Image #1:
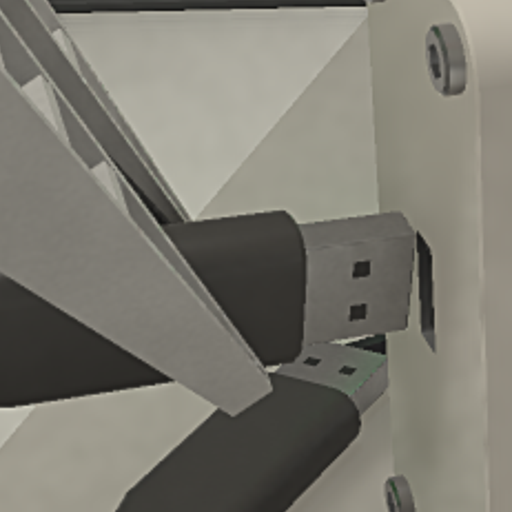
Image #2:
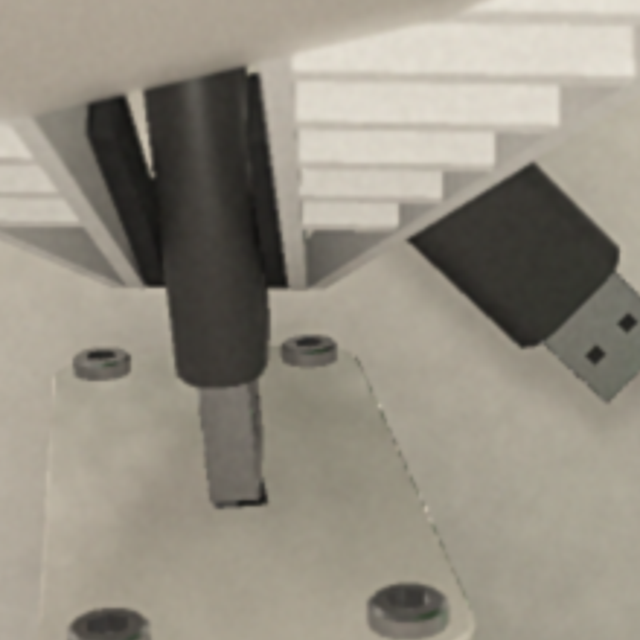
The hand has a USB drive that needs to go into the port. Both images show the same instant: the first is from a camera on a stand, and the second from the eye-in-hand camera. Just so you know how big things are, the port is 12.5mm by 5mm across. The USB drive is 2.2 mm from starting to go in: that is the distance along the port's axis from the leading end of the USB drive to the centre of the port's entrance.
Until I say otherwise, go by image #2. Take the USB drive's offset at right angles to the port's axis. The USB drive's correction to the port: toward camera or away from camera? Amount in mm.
Away from camera, 3.0 mm.
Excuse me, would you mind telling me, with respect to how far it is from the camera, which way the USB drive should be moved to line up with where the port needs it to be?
Farther from the camera
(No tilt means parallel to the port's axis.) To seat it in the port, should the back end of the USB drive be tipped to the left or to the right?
right
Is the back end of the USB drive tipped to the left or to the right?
left
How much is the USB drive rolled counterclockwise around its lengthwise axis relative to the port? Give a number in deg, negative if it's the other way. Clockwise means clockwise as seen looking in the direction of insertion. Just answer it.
-8
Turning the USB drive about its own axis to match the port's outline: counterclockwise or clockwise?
counterclockwise
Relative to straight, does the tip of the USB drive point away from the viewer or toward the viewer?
away
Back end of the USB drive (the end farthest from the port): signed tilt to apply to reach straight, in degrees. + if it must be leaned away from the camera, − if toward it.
5°
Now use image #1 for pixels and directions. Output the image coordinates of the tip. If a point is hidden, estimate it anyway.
[404, 270]
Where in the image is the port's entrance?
[426, 292]
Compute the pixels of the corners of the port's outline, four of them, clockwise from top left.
[416, 228], [431, 250], [435, 355], [420, 332]
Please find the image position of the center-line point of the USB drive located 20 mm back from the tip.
[215, 298]
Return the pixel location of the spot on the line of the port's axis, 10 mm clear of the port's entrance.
[332, 310]
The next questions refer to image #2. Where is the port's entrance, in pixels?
[236, 480]
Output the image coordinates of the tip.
[237, 471]
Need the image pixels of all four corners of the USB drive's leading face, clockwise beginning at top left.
[217, 443], [264, 440], [260, 500], [209, 504]
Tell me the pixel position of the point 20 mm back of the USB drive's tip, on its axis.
[216, 268]
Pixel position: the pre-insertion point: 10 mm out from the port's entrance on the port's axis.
[232, 380]
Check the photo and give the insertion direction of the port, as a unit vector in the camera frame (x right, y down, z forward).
[0.01, 0.95, 0.30]
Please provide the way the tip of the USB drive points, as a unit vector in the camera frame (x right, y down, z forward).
[0.06, 0.92, 0.38]
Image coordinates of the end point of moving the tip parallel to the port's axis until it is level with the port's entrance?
[238, 493]
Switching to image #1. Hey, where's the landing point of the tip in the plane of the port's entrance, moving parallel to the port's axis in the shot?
[425, 266]
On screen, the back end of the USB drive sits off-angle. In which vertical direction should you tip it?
Down
